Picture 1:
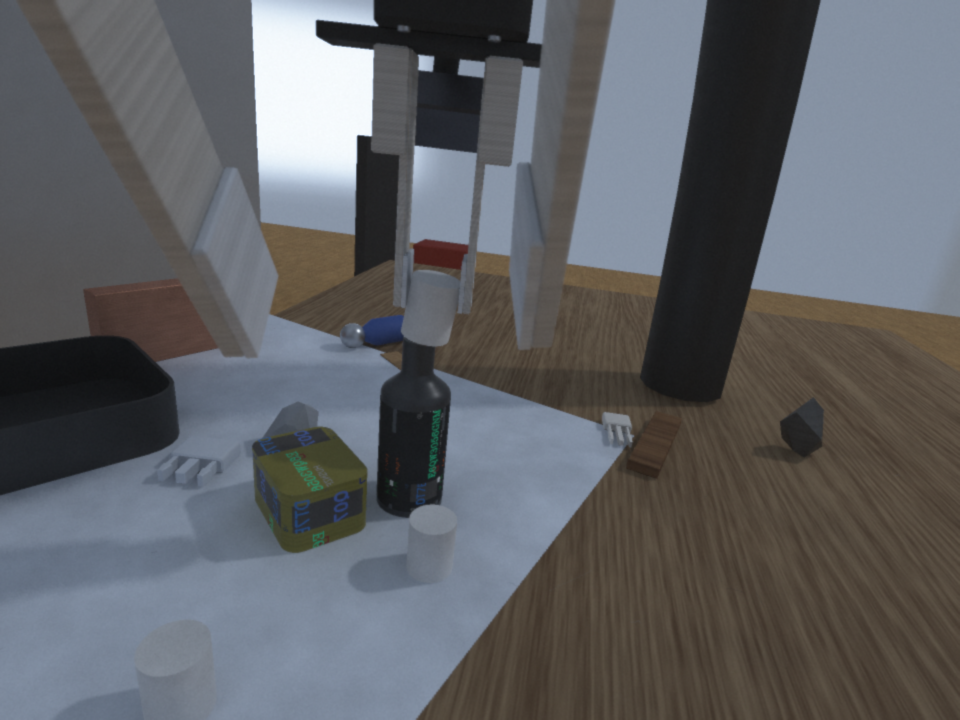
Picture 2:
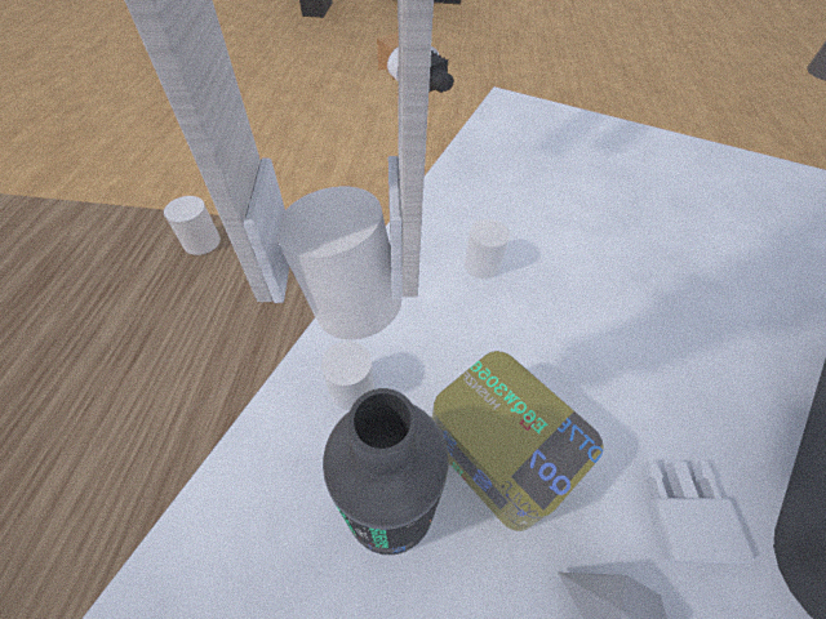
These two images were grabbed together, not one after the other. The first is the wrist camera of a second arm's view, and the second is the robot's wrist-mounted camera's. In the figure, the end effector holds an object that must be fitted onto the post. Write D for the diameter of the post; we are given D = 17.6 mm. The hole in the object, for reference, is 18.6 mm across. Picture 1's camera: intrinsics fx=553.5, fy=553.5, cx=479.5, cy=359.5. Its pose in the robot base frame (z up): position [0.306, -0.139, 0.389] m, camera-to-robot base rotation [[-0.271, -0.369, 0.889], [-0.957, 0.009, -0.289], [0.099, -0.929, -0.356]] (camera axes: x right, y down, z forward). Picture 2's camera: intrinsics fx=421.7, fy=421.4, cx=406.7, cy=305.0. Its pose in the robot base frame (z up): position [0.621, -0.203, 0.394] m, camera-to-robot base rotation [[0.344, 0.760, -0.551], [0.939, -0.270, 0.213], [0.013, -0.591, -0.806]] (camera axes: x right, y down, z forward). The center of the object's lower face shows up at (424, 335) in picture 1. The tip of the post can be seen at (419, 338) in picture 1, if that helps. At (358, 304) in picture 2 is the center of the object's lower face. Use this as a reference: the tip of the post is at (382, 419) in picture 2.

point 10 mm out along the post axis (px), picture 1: (420, 320)
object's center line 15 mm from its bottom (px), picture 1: (431, 306)
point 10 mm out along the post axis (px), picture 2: (380, 403)
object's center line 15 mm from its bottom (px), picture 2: (344, 265)
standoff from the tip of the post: 11.4 mm
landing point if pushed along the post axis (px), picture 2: (362, 327)
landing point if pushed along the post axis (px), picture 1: (423, 357)
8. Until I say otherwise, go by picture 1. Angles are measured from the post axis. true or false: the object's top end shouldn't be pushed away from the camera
false
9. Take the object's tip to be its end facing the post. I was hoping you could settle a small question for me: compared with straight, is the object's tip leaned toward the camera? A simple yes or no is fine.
No
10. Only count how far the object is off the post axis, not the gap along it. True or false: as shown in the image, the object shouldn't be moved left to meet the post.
False
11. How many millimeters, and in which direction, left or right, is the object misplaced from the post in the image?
2.6 mm, right
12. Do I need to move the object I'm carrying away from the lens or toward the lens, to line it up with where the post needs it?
I need to move it away from the lens.
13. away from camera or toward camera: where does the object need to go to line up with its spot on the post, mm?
away from camera, 28.2 mm
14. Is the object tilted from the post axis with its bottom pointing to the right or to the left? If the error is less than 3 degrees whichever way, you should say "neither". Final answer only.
left
